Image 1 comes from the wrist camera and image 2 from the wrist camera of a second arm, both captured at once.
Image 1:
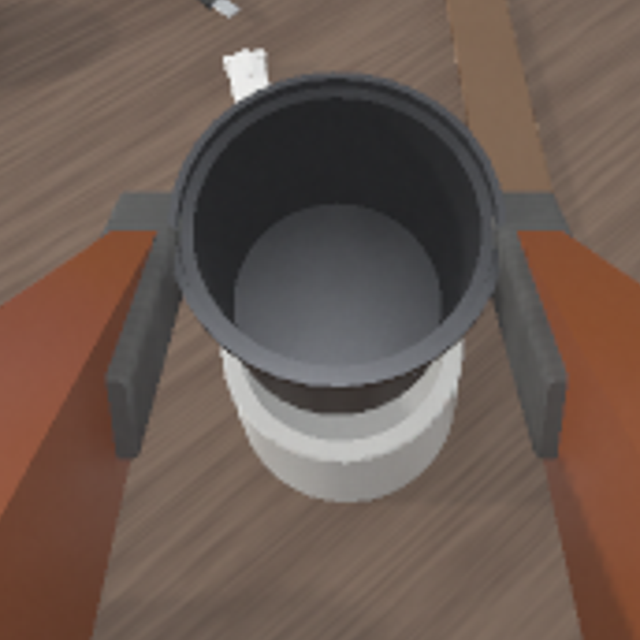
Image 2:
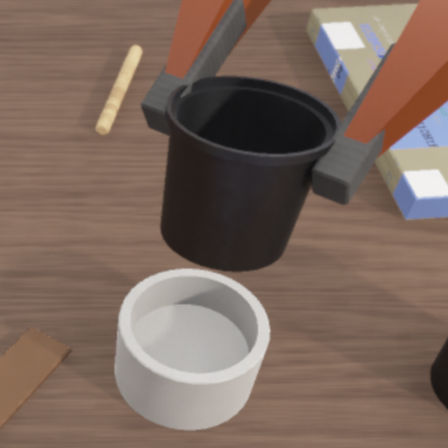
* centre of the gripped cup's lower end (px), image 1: (337, 301)
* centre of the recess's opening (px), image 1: (342, 336)
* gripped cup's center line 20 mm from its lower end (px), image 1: (337, 249)
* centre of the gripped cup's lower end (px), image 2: (222, 233)
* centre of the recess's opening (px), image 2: (193, 322)
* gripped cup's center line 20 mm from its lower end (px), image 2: (241, 159)
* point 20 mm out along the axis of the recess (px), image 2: (204, 271)
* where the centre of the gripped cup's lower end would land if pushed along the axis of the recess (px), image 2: (205, 306)
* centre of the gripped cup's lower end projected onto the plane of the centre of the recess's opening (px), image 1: (345, 375)
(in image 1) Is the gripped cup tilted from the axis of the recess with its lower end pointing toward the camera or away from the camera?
away
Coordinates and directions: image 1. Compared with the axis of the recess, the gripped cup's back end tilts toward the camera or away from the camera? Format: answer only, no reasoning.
toward
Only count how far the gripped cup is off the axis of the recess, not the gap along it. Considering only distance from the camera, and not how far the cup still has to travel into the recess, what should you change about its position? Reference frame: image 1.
Move it farther from the camera
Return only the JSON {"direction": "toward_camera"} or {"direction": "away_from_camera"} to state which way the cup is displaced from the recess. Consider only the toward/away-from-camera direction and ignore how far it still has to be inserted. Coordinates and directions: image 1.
{"direction": "toward_camera"}
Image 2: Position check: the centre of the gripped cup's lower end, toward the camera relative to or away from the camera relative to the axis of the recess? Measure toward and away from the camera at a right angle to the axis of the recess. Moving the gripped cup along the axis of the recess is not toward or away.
away
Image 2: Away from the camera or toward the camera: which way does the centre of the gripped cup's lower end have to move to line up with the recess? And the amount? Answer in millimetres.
7 mm toward
